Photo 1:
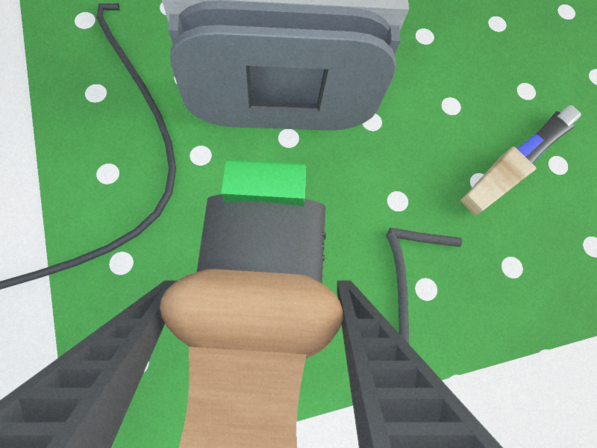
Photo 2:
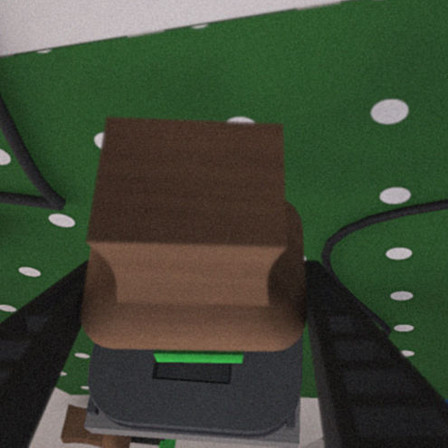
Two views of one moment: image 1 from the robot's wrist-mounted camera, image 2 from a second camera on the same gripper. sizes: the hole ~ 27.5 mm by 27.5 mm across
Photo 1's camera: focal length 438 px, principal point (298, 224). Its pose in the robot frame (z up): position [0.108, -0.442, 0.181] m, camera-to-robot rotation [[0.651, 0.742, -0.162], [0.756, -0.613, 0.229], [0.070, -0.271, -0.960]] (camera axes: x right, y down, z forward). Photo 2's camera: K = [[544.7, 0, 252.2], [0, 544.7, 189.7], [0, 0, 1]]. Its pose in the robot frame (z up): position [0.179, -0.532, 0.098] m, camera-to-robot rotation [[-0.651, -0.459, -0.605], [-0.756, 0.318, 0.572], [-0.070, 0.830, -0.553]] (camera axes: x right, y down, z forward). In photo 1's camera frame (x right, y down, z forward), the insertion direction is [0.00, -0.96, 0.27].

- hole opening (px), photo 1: (285, 90)
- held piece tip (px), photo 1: (268, 178)
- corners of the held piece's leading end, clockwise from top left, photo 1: (228, 159), (304, 163), (303, 195), (238, 191)
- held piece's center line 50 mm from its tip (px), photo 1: (254, 323)
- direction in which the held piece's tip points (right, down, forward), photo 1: [0.06, -0.94, 0.35]
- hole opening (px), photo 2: (195, 342)
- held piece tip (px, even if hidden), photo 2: (201, 321)
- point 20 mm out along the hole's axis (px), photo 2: (191, 324)
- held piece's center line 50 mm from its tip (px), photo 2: (197, 265)
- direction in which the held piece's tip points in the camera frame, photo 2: [-0.06, 0.48, 0.87]
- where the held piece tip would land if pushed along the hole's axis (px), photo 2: (209, 357)
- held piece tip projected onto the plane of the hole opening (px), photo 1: (270, 82)

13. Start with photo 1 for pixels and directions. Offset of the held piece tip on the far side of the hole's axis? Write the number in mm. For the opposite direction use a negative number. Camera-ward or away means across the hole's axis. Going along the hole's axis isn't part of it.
-5.6

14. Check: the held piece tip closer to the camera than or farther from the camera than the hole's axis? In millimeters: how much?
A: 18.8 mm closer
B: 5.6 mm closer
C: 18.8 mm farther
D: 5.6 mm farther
B

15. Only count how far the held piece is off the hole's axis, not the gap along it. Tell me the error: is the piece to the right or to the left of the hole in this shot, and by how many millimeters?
To the left, 5.9 millimeters

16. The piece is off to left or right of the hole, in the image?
Left

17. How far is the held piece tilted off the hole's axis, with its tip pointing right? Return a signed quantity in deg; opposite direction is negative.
4

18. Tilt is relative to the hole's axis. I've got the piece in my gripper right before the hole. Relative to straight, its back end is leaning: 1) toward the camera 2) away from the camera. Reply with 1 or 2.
1

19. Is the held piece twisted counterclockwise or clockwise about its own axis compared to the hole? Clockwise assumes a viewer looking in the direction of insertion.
counterclockwise

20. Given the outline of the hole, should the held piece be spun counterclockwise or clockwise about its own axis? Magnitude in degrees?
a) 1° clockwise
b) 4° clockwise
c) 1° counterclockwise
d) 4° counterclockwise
b
